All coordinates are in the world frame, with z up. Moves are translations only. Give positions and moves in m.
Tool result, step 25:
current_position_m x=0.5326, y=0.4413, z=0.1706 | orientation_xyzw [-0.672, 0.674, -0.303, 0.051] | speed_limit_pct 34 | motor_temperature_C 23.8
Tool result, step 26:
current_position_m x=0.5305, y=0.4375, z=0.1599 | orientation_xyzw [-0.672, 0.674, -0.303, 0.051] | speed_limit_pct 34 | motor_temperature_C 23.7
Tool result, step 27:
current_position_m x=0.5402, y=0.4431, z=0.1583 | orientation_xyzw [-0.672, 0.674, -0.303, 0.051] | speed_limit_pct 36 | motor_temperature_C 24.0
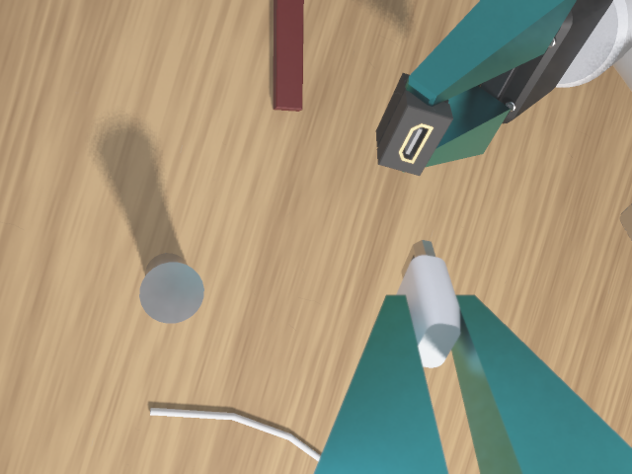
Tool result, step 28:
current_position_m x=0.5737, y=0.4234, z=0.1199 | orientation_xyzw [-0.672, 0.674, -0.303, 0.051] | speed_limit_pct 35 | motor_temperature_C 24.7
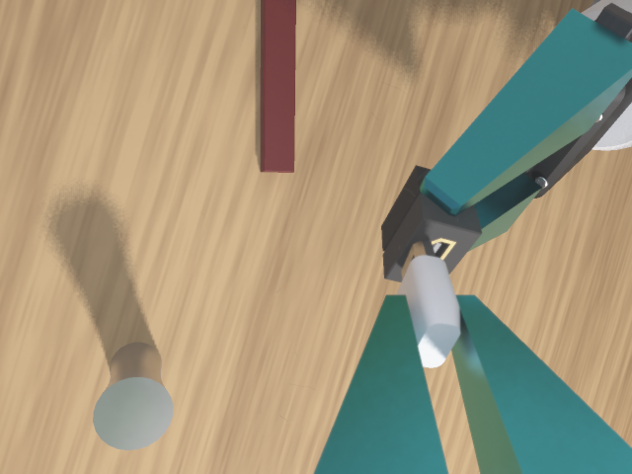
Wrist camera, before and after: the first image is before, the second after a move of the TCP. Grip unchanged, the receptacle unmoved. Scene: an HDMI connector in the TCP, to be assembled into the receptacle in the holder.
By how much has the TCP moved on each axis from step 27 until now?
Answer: x=0.0335, y=-0.0197, z=-0.0384
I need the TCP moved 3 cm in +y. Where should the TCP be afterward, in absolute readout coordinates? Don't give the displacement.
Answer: x=0.5737, y=0.4534, z=0.1199
